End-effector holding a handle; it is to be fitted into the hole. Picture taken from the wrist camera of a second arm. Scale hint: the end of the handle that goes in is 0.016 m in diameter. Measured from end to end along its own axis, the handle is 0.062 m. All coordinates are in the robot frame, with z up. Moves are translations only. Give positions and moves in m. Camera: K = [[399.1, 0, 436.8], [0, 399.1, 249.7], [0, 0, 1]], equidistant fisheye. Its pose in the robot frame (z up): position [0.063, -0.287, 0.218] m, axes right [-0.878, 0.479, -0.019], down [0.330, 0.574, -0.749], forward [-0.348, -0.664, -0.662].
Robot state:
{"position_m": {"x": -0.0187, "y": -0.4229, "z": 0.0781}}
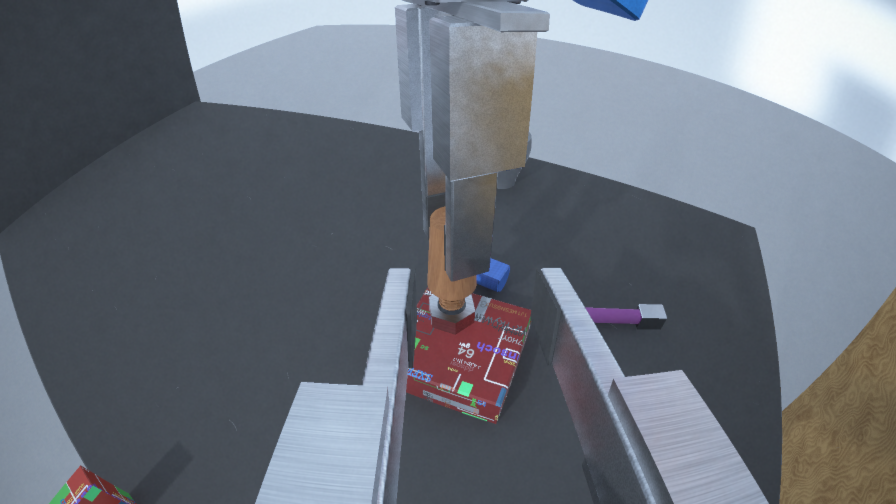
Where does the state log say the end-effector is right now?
{"x": -0.0187, "y": -0.4229, "z": 0.0781}
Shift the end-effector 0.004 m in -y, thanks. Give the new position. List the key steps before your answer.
Now at {"x": -0.0187, "y": -0.4229, "z": 0.0781}
Move by {"x": 0.0000, "y": -0.0040, "z": 0.0000}
x: -0.0187 + 0.0000 = -0.0187
y: -0.4229 - 0.0040 = -0.4269
z: 0.0781 + 0.0000 = 0.0781
Final answer: {"x": -0.0187, "y": -0.4269, "z": 0.0781}
